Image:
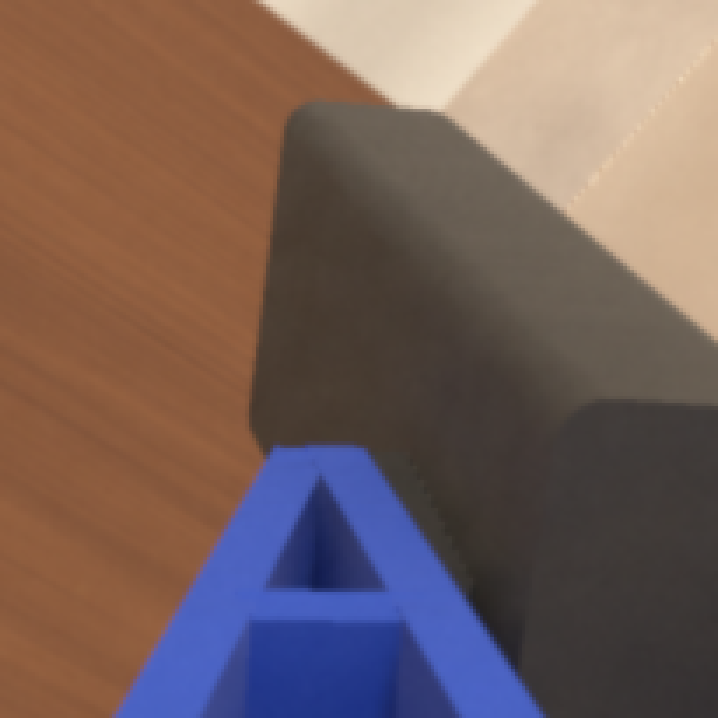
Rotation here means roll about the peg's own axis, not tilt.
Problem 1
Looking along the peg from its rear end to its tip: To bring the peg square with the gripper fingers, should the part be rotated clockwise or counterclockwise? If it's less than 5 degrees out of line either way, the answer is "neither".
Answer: neither
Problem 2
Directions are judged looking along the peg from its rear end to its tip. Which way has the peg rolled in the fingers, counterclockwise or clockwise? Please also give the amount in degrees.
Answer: Clockwise, 4 degrees
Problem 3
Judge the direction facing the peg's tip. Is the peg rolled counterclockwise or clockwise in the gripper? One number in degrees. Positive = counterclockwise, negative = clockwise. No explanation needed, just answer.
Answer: 4
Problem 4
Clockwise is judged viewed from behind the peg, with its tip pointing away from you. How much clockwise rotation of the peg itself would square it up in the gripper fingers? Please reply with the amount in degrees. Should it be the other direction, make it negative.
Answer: -4
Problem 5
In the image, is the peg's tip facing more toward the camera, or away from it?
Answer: Away
